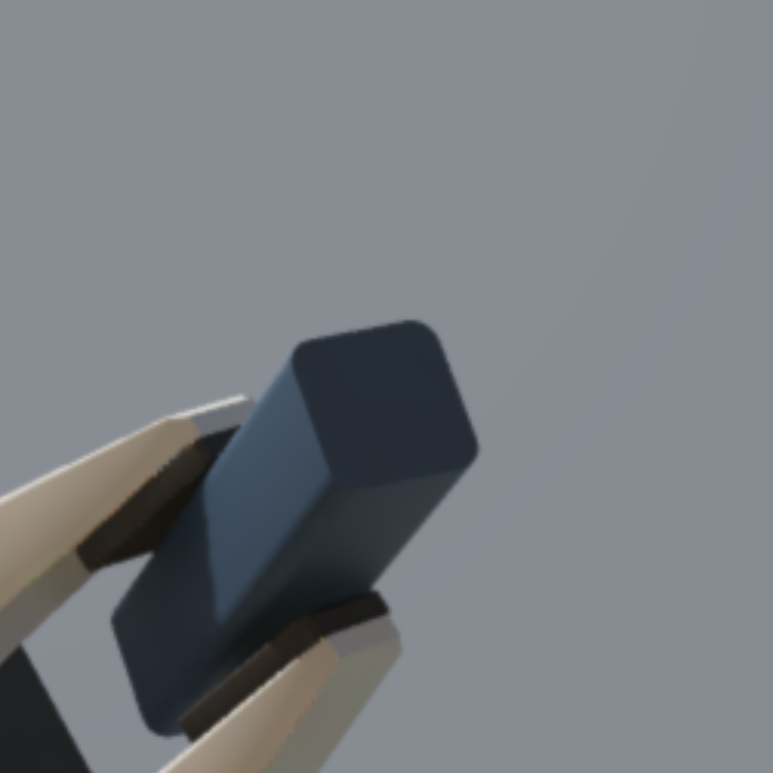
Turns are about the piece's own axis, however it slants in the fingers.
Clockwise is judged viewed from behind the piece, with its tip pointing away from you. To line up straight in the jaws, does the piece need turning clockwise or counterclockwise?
Clockwise
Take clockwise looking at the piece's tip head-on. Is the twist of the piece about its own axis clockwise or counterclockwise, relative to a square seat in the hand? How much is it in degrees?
14 deg clockwise
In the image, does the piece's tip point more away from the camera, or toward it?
Toward
